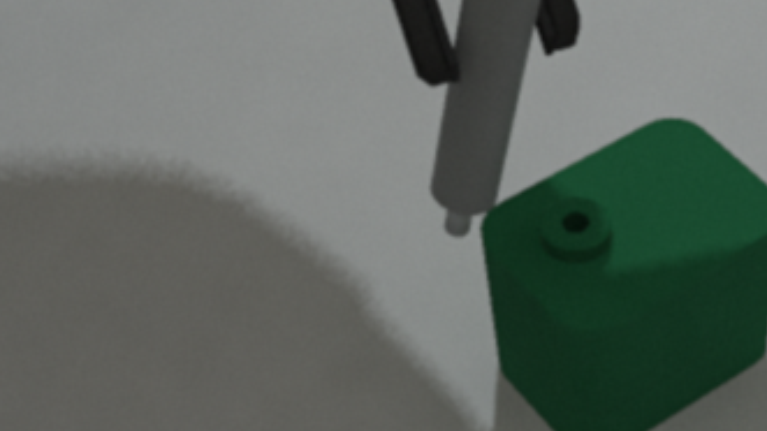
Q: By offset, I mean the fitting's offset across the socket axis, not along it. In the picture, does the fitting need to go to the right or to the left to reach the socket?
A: It needs to go to the right.

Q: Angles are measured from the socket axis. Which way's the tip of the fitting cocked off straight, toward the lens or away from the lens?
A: Toward

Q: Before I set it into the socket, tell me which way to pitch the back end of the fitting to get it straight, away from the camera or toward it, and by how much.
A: Toward the camera by 3°

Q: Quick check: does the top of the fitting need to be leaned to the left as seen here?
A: Yes.

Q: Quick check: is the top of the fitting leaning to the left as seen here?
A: No.

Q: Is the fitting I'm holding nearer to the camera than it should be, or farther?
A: It's nearer than it should be.

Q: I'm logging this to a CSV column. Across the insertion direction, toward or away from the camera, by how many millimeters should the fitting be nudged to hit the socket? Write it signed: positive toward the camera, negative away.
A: -3.5
